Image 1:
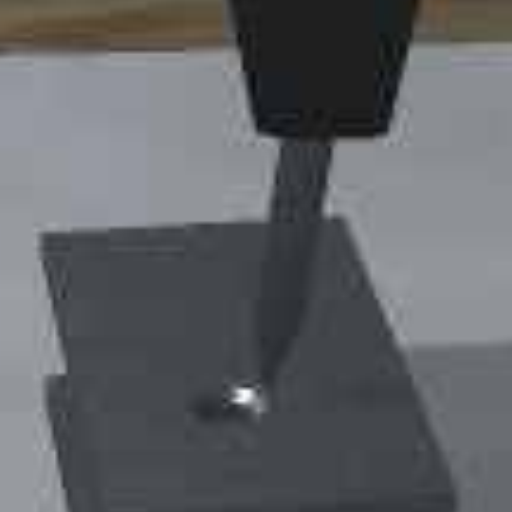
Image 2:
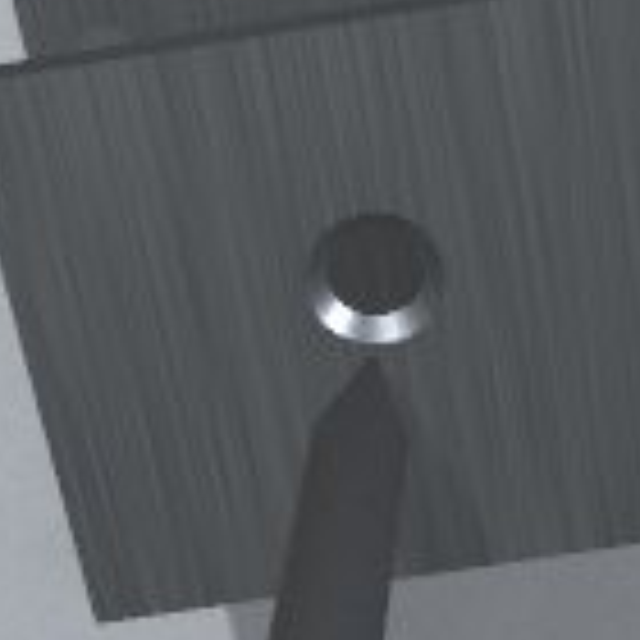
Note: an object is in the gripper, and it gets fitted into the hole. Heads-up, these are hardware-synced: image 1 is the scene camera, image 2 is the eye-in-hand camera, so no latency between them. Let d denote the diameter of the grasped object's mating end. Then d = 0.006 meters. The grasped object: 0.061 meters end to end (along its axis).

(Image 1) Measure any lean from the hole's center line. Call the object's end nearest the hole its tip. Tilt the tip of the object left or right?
Right

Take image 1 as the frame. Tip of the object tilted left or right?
Left

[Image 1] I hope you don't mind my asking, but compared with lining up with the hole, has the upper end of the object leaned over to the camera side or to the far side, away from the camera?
Camera side

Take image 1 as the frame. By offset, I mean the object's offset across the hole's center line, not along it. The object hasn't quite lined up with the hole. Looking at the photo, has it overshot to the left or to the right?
It has overshot to the right.
